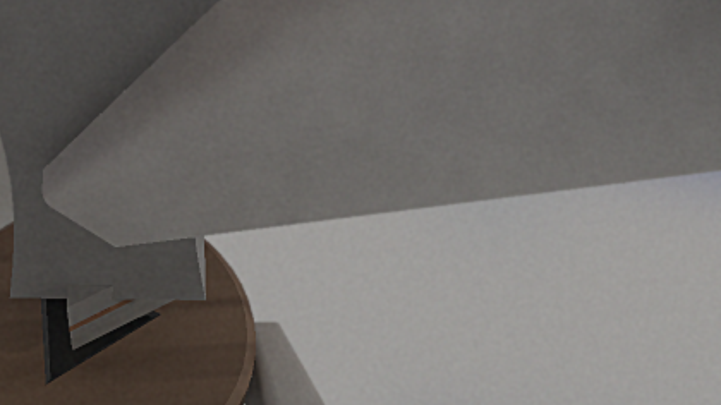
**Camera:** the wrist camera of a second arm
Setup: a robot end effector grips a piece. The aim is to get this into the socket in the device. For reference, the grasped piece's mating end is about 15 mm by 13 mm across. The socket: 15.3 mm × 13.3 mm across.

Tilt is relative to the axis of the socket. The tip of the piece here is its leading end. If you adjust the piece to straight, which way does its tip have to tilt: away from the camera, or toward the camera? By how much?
Toward the camera, 3 degrees
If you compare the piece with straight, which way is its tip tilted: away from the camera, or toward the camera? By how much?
Away from the camera, 3 degrees
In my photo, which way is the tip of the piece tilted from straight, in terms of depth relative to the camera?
Away from the camera
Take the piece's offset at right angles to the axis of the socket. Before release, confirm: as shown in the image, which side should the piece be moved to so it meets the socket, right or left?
Left
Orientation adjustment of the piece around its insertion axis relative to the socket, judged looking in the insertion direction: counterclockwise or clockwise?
counterclockwise
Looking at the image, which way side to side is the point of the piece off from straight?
Right
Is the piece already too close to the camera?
No
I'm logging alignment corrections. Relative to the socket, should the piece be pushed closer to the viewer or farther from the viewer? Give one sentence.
It should be pushed closer to the viewer.
